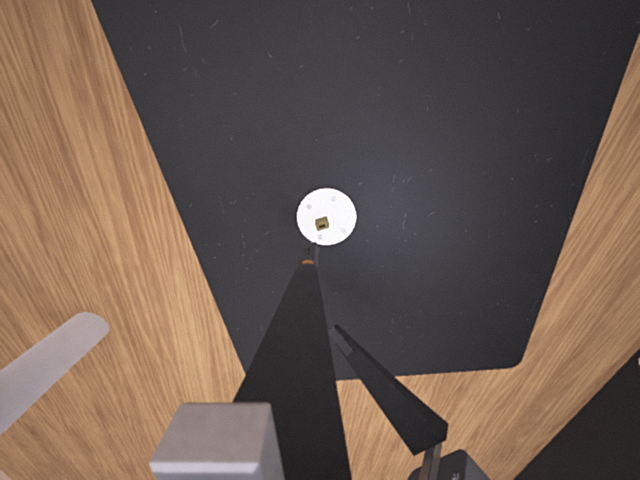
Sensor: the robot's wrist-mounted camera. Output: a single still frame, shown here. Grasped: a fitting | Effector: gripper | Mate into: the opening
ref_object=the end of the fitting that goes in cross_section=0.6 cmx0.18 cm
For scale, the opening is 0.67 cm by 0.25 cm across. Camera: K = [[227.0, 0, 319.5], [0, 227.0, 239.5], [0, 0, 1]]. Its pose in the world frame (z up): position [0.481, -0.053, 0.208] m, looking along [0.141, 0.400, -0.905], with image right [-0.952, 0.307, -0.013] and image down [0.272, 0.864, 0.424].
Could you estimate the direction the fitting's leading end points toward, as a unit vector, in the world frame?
[0.00, 0.04, -1.00]
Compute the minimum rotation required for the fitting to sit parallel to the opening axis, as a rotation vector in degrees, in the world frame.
[-2, 0, 0]
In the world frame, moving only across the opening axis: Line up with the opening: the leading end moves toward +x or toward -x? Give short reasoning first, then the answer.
Move to the right ≈ 8.9 mm, along [-0.93, 0.37, 0.00]
Move further from the camera ≈ -13.7 mm, along [0.37, 0.93, 0.00]
x: 8.9 × -0.93 + -13.7 × 0.37 = -13.3 mm
Answer: -x
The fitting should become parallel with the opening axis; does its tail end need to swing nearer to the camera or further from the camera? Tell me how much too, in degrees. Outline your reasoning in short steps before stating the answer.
If it were straight, the fitting would be seen about 26° from end-on
It's seen about 24° from end-on
Its tail end leans 26 - 24 = 2° nearer to the camera, so its leading end points further from the camera
Answer: 2° further
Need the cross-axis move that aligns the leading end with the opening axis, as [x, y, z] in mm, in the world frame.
[-13.3, -9.5, 0.0]
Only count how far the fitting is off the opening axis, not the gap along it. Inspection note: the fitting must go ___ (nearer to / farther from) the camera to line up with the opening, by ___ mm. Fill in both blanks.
Nearer to, 13.7 mm
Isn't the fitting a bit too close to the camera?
No
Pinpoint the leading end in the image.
(311, 243)
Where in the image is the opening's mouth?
(322, 226)
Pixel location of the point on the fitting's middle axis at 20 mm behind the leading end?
(309, 253)
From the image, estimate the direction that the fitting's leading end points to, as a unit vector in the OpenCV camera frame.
[0.02, -0.39, 0.92]
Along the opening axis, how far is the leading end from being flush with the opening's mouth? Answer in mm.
8.0 mm
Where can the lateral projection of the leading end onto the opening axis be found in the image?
(322, 229)
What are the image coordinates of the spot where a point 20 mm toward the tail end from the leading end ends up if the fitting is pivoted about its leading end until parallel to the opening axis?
(309, 253)
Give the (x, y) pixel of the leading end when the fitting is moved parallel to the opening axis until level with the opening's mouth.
(311, 239)
